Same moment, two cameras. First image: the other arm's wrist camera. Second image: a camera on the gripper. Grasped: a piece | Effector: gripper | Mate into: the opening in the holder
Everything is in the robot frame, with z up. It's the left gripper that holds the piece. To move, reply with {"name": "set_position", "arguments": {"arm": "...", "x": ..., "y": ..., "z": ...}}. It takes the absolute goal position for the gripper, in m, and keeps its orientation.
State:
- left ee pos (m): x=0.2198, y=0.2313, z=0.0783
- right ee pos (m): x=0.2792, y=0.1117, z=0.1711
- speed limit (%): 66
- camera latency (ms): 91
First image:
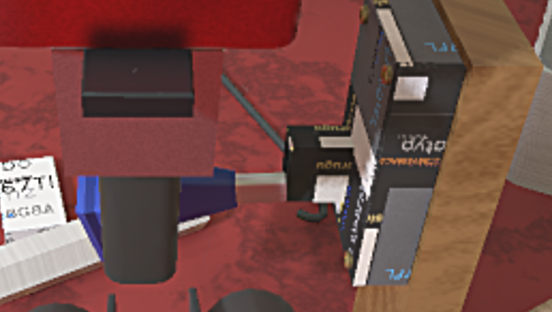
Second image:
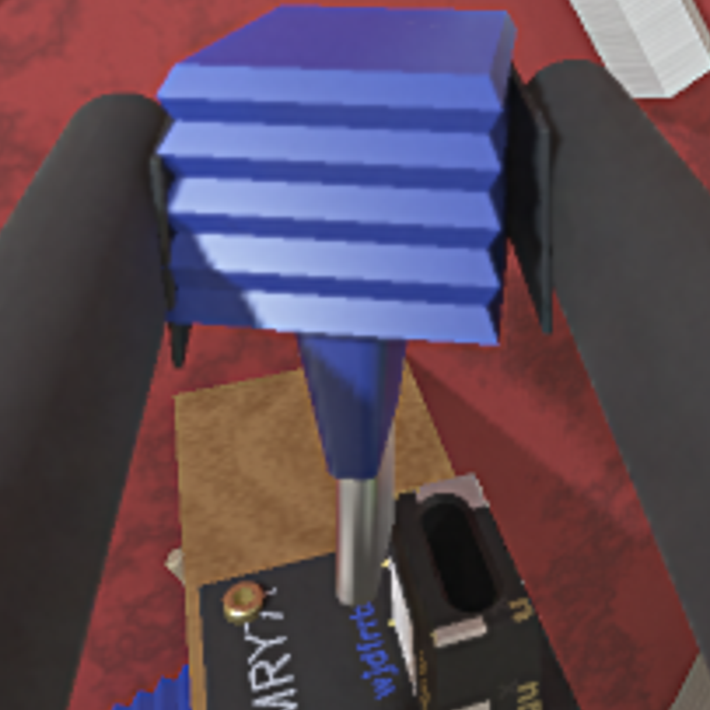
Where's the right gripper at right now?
x=0.2792, y=0.1117, z=0.1711
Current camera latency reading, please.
91 ms
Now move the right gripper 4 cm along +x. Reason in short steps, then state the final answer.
Now at x=0.2792, y=0.1117, z=0.1711
Move by x=0.0400, y=0.0000, z=0.0000
x: 0.2792 + 0.0400 = 0.3192
y: 0.1117 + 0.0000 = 0.1117
z: 0.1711 + 0.0000 = 0.1711
Answer: {"name": "set_position", "arguments": {"arm": "right", "x": 0.3192, "y": 0.1117, "z": 0.1711}}
